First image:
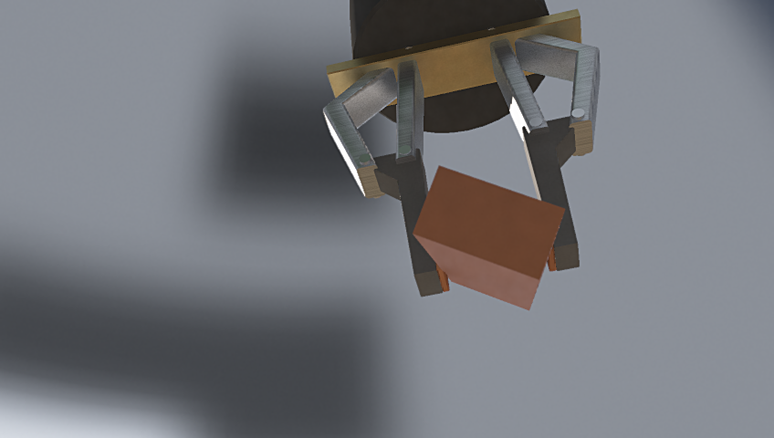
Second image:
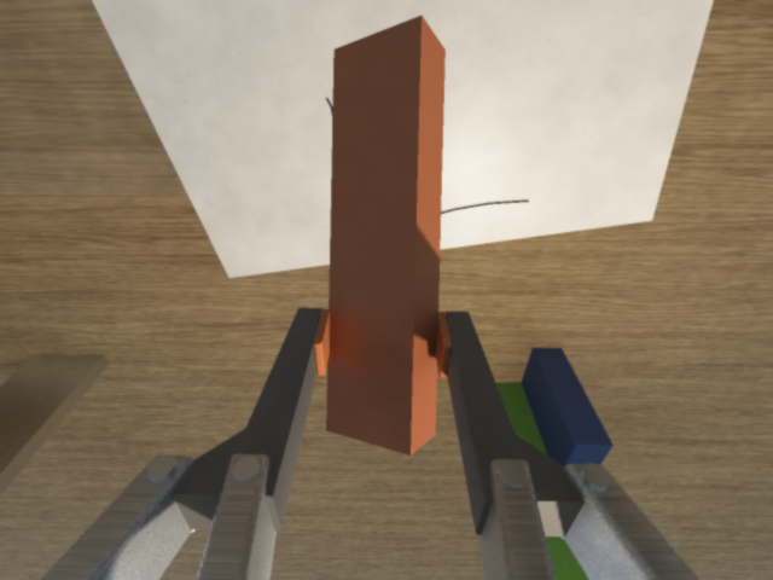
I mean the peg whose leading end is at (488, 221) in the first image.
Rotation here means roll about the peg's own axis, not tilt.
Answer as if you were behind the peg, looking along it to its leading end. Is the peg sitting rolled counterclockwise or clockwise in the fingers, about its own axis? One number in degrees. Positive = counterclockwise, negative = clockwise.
31.4

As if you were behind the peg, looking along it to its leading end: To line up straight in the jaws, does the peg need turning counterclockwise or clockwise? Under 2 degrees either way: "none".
Clockwise

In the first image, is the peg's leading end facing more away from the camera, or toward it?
Toward
